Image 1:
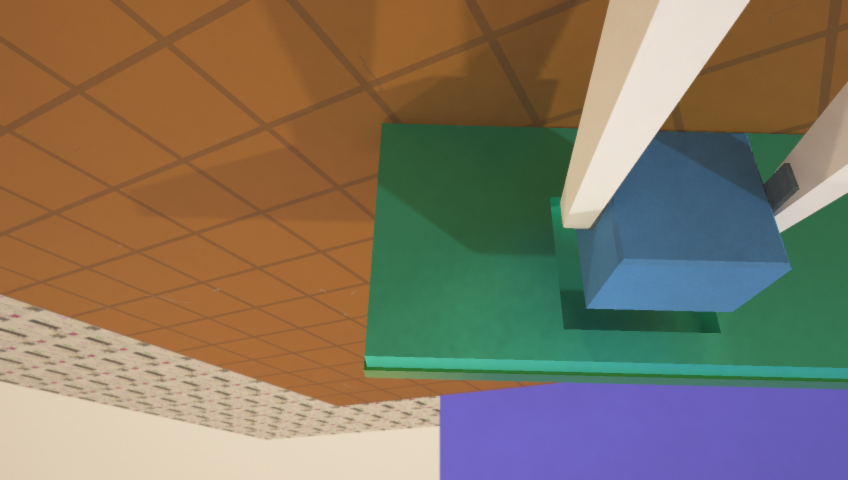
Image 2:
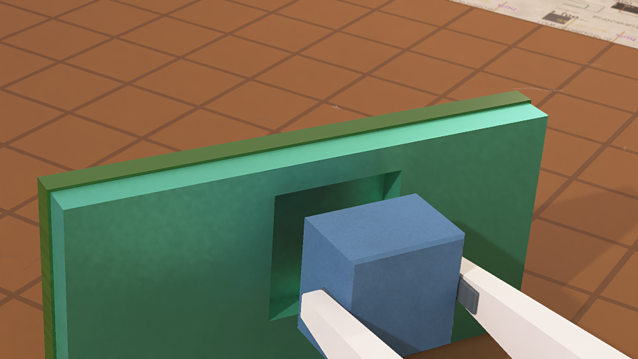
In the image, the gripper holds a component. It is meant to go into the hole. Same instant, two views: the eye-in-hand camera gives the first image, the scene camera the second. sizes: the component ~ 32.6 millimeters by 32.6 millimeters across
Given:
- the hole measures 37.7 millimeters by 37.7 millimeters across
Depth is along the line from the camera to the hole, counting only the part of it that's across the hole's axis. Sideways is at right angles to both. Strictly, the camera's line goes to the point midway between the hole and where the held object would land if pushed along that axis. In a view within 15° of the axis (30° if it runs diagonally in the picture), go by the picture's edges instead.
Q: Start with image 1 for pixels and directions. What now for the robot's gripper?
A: It's lined up and straight, so push it straight in.
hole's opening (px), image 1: (629, 260)
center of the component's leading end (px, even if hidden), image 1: (645, 247)
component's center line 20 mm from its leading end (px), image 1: (680, 202)
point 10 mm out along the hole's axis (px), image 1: (644, 242)
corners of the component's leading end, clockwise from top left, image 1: (573, 192), (695, 195), (725, 309), (588, 306)
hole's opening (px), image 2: (335, 245)
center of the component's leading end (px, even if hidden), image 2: (355, 258)
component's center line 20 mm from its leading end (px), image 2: (396, 298)
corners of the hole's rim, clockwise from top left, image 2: (275, 195), (402, 169), (389, 290), (268, 321)
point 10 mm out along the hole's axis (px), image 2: (354, 264)
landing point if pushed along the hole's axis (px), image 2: (335, 240)
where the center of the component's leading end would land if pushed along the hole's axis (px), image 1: (630, 266)
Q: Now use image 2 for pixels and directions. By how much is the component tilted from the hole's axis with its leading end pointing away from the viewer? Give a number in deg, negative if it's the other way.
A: 0
